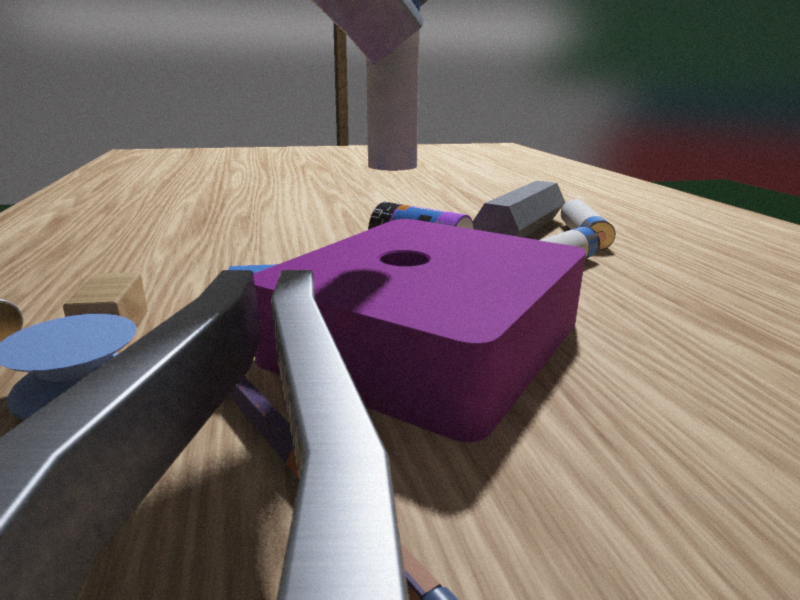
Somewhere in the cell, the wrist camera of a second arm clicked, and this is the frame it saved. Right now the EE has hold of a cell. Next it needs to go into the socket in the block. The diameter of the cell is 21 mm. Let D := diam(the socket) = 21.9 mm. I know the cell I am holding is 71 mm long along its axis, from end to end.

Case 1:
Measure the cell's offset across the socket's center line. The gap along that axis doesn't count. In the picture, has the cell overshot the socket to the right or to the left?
It has overshot to the left.

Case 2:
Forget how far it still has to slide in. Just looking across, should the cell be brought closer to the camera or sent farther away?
closer

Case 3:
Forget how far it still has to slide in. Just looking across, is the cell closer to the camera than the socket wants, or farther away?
farther away

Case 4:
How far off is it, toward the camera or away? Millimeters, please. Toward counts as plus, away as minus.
-5.6 mm
